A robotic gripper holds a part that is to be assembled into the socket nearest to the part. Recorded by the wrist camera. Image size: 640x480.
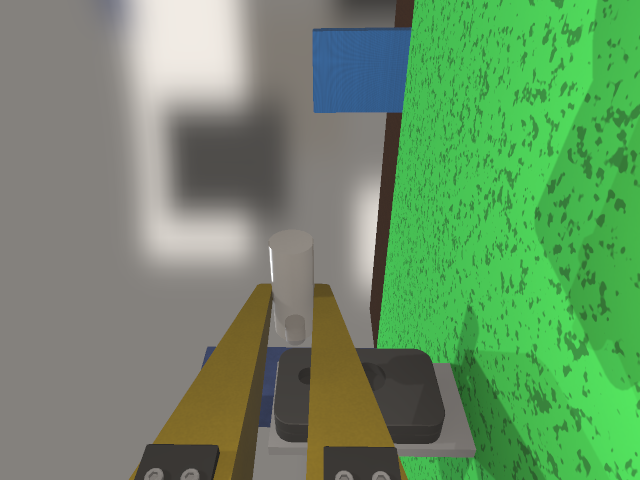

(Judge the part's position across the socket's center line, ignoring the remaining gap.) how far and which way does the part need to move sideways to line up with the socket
5.2 mm right
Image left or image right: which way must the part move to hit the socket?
Image right
